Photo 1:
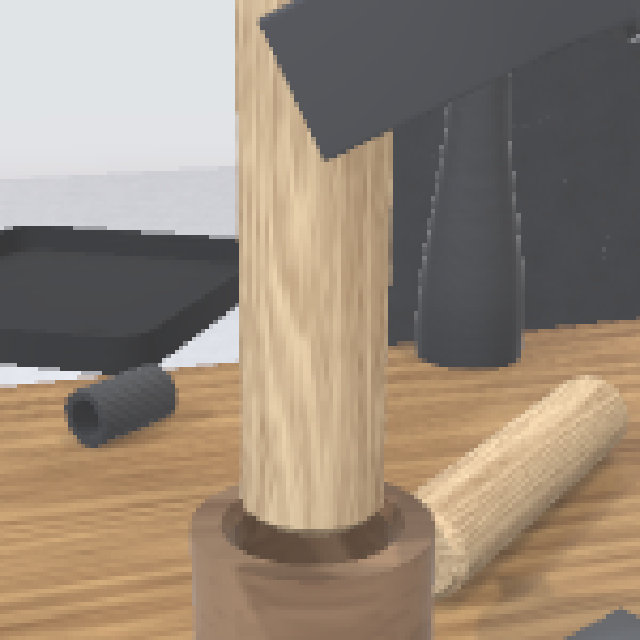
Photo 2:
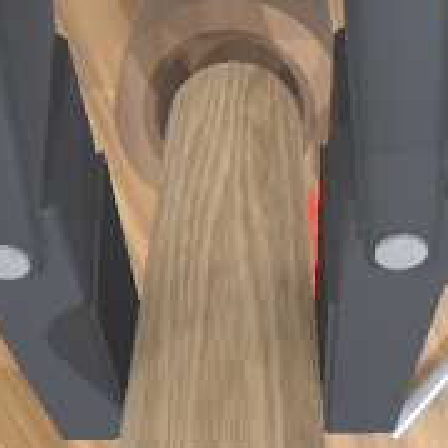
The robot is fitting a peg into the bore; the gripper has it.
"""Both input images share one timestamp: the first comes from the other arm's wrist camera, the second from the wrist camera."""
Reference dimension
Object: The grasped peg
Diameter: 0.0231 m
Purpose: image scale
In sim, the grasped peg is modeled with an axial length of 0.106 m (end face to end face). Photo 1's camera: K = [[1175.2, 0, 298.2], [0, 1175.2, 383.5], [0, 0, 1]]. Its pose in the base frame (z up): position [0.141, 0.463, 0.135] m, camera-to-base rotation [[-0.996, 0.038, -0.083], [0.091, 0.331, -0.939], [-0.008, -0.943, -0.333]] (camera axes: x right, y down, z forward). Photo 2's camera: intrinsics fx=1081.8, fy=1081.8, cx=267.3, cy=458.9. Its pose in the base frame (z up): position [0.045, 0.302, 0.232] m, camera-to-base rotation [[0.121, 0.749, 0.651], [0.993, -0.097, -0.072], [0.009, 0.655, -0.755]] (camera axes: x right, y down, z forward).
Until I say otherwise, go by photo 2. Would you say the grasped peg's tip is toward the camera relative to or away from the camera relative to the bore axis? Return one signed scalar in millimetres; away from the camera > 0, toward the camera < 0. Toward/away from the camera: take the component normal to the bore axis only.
0

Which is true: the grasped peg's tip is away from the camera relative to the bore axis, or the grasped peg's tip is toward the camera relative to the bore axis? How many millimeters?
0 mm
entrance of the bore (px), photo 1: (312, 521)
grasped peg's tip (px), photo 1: (312, 508)
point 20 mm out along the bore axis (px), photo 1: (312, 408)
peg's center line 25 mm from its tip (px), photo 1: (313, 364)
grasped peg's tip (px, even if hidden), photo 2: (234, 123)
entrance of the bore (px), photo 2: (229, 117)
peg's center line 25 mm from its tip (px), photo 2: (232, 188)
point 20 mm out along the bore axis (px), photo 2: (227, 168)
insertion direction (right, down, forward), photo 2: [-0.01, -0.66, 0.76]
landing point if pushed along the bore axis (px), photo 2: (234, 116)
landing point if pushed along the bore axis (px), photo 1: (312, 524)

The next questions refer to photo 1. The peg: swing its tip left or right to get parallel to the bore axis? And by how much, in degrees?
1° right
